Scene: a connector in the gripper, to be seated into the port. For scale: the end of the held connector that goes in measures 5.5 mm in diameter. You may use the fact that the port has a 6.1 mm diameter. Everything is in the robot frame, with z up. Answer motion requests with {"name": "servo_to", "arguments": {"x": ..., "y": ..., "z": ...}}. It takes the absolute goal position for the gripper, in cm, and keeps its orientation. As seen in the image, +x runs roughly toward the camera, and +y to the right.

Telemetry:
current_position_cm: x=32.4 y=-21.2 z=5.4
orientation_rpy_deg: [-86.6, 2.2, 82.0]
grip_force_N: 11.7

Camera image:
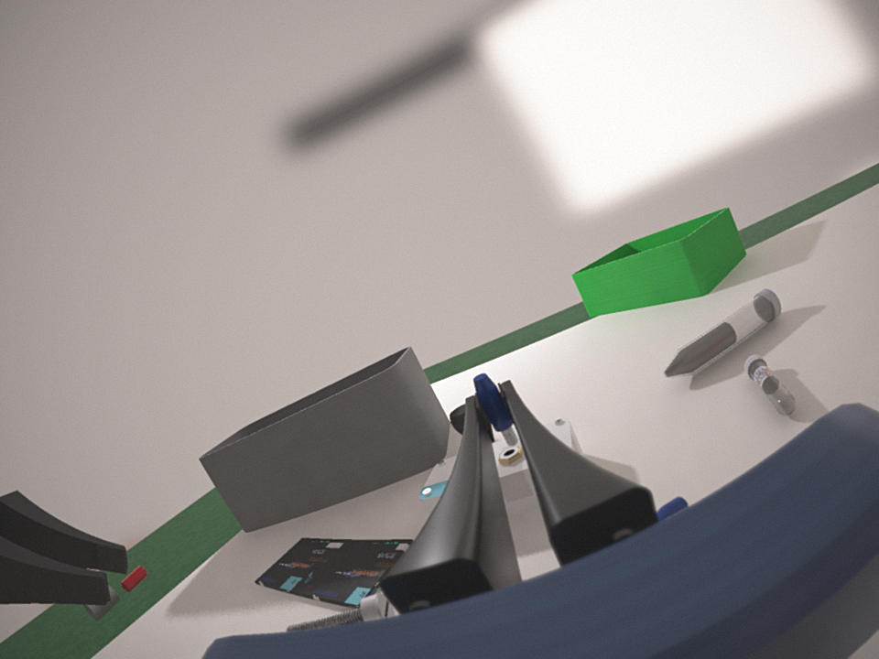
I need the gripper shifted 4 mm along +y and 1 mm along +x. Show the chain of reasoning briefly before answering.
Now at x=32.4 y=-21.2 z=5.4
Move by x=0.1 y=0.4 z=0.0
x: 32.4 + 0.1 = 32.5
y: -21.2 + 0.4 = -20.8
z: 5.4 + 0.0 = 5.4
Final answer: {"name": "servo_to", "arguments": {"x": 32.5, "y": -20.8, "z": 5.4}}
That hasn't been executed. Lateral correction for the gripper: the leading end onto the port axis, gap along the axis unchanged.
{"name": "servo_to", "arguments": {"x": 31.5, "y": -21.5, "z": 5.4}}
